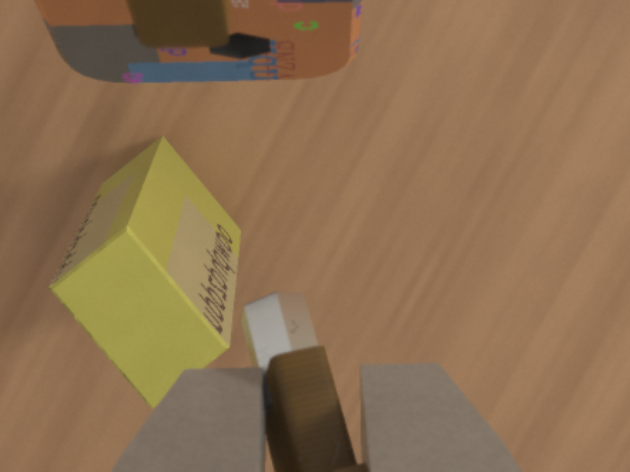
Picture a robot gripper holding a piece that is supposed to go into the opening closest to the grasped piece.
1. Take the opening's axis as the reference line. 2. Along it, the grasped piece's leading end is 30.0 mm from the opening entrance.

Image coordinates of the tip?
(271, 305)

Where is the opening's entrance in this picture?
(239, 46)

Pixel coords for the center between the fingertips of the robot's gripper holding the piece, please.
(312, 404)

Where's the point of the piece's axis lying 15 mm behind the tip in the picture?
(308, 447)

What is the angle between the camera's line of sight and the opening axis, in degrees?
68 degrees

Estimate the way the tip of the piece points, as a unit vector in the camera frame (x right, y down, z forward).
[-0.26, -0.78, 0.56]

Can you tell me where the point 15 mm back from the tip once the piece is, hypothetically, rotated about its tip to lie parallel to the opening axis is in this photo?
(272, 457)

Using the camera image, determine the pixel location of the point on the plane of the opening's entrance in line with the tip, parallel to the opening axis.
(269, 40)

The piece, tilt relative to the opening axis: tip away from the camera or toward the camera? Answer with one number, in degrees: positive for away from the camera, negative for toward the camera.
10

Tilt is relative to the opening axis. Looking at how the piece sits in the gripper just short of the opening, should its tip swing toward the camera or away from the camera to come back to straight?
Its tip should swing 10° toward the camera.

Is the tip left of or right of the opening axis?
right

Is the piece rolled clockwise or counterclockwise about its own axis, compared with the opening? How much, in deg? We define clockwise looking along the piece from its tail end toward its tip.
clockwise, 10 degrees

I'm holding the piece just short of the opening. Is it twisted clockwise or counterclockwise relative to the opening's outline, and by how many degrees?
Clockwise, 10 degrees.

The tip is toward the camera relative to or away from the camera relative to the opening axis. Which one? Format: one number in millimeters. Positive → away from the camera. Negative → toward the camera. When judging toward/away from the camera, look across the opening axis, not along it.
-1.7

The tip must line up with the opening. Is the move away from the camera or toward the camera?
away

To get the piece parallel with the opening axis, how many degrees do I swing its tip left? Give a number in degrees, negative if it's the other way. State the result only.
-13
